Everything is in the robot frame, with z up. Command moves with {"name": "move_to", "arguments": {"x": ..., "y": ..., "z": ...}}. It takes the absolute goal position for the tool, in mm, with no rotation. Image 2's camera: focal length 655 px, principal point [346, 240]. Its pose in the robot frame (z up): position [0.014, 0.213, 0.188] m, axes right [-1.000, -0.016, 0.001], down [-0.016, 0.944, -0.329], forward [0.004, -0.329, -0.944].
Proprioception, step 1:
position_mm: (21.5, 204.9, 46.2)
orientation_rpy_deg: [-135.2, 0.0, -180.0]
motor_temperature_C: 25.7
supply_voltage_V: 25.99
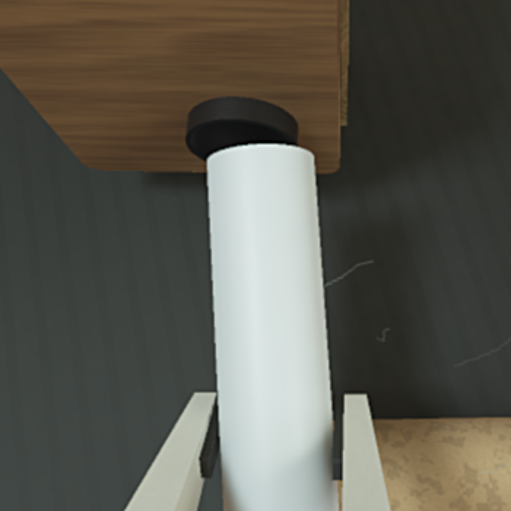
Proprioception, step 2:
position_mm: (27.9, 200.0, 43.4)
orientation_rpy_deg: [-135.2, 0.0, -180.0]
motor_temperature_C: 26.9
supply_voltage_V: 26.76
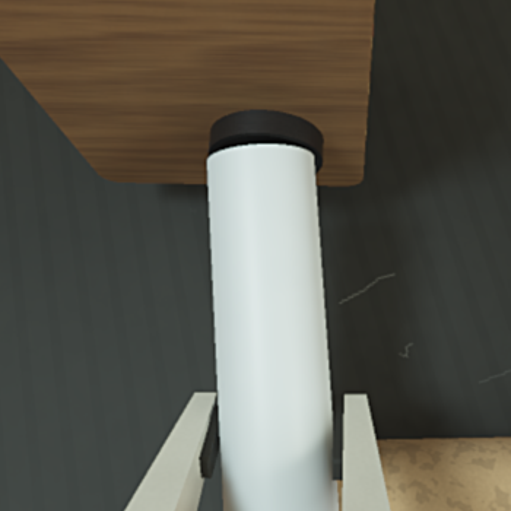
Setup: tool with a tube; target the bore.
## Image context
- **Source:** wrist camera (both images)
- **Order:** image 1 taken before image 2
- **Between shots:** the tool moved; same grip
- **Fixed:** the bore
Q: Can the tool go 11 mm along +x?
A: {"name": "move_to", "arguments": {"x": 38.9, "y": 200.0, "z": 43.4}}
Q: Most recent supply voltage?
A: 26.76 V
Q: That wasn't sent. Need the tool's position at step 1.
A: (21.5, 204.9, 46.2)
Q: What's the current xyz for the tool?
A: (27.9, 200.0, 43.4)
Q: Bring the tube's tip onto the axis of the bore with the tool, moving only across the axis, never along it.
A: {"name": "move_to", "arguments": {"x": 28.3, "y": 200.0, "z": 33.0}}
